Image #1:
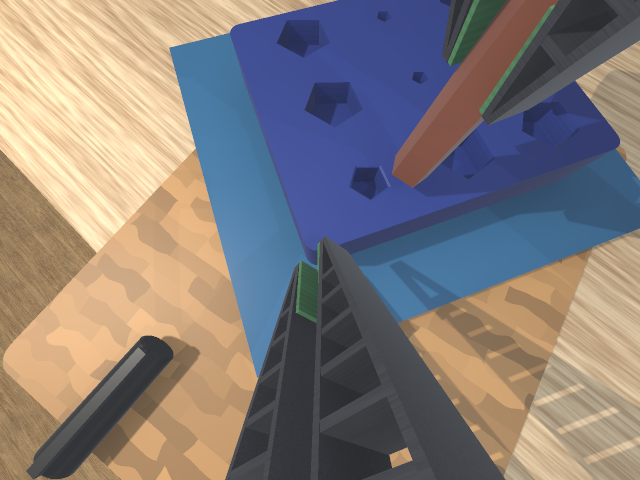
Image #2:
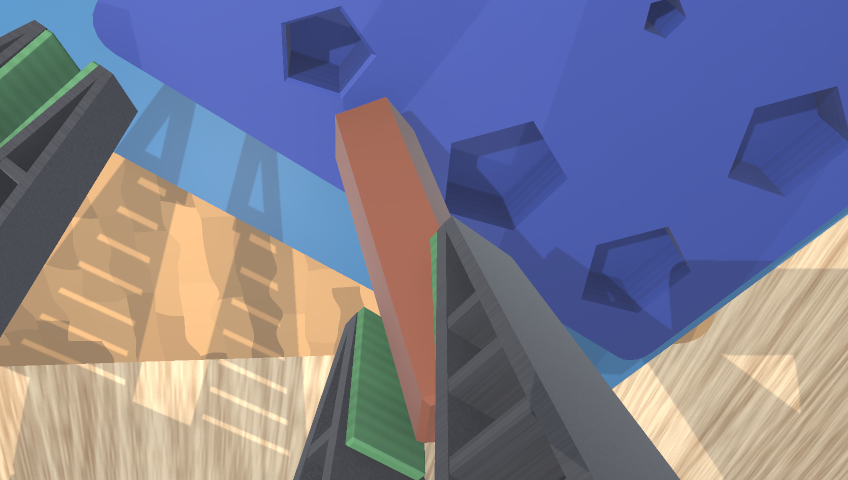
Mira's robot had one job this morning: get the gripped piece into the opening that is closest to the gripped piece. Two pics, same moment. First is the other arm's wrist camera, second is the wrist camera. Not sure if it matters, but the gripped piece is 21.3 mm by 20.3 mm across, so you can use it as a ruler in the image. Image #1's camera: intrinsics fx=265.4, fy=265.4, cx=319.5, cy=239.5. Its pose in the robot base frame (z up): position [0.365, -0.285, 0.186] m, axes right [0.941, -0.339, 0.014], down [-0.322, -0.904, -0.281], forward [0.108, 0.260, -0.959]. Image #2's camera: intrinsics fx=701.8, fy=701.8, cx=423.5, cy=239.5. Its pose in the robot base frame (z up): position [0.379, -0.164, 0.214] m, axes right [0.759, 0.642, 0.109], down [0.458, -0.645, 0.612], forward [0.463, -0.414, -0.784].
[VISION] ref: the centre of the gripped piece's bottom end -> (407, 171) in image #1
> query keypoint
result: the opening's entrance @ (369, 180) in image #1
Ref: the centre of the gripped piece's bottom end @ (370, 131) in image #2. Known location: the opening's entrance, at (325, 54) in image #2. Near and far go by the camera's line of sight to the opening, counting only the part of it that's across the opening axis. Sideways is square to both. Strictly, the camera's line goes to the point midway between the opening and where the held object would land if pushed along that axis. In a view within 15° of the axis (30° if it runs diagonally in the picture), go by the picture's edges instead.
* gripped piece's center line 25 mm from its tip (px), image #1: (434, 140)
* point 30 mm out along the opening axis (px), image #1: (381, 149)
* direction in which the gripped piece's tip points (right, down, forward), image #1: [-0.19, 0.35, 0.92]
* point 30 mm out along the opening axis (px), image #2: (325, 110)
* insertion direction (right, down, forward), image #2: [-0.11, -0.61, 0.78]
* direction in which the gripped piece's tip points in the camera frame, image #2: [-0.26, -0.68, 0.68]
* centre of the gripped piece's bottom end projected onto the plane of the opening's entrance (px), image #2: (368, 112)
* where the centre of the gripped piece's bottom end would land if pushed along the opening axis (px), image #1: (402, 180)
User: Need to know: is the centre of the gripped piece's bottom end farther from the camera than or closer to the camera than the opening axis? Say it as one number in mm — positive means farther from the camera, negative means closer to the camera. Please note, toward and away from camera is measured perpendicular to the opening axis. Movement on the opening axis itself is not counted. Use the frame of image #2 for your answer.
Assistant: 17
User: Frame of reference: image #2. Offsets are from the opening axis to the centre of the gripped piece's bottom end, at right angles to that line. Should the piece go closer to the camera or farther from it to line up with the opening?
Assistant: Closer
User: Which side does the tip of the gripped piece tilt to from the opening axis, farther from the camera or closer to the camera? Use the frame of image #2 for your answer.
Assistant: closer
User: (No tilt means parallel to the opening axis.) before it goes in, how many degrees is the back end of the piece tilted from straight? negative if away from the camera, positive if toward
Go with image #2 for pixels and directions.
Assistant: -6.6°
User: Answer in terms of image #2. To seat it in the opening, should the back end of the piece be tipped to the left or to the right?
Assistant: left
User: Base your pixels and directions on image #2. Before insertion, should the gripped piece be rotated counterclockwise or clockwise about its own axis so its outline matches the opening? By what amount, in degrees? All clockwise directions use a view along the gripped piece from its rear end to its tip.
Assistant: 0.8° clockwise
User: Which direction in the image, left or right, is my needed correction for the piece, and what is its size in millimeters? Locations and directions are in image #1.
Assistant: Left, 17 mm
